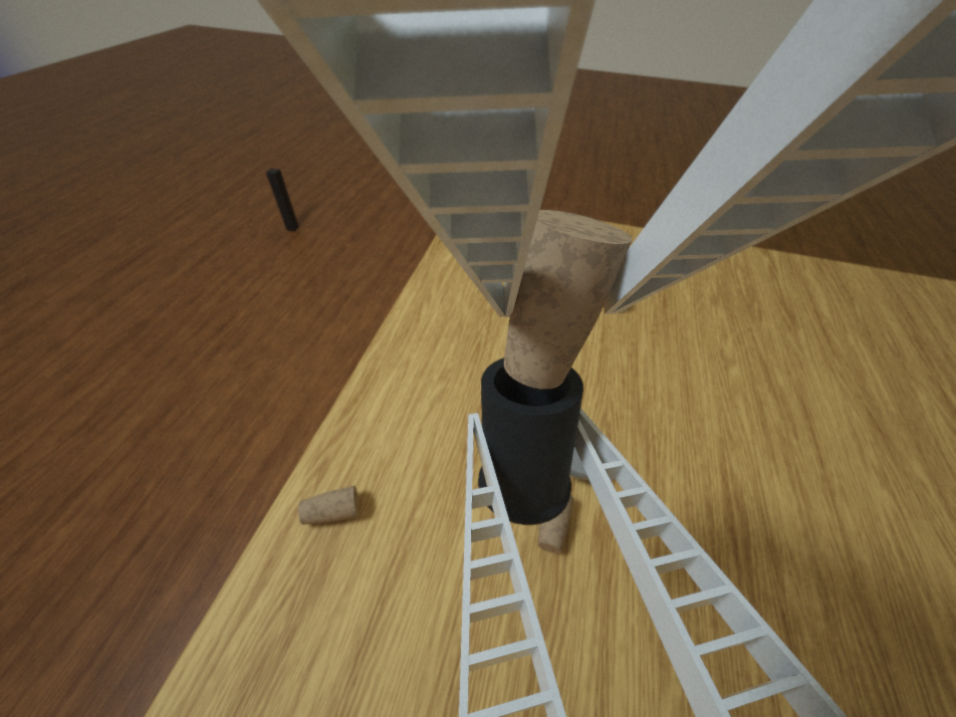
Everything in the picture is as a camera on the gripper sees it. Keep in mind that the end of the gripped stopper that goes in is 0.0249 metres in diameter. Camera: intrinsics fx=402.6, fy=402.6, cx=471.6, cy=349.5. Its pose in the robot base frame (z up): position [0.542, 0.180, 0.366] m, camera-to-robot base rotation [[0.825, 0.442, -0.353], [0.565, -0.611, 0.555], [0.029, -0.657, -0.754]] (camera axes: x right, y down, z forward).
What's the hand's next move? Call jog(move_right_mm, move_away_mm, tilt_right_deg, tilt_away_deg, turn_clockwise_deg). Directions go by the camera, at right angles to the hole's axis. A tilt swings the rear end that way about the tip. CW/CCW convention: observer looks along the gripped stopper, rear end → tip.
jog(-0.4, 3.4, -11, -2, 0)
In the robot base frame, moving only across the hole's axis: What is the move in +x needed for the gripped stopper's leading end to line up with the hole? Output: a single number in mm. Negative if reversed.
-1.7
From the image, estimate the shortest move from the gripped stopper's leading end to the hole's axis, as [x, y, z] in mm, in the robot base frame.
[-1.7, 2.8, -1.0]
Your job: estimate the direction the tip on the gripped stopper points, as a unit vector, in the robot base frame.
[0.03, -0.32, -0.95]
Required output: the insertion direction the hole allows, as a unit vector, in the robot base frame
[0.20, -0.21, -0.96]
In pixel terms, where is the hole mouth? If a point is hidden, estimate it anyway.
(531, 381)
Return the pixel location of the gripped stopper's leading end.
(533, 369)
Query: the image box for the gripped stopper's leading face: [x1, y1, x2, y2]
[503, 352, 563, 388]
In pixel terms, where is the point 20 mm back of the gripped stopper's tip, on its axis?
(552, 313)
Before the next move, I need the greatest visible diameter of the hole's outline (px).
77
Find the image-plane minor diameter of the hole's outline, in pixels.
45
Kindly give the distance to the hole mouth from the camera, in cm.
13.5 cm
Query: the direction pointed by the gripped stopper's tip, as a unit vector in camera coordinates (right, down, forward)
[-0.18, 0.83, 0.52]
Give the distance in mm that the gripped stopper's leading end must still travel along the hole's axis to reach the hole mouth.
7.1 mm
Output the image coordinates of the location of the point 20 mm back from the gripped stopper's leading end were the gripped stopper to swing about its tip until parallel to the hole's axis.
(538, 312)
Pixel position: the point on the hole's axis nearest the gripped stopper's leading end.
(532, 363)
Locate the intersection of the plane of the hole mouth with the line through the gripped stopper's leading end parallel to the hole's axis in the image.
(532, 387)
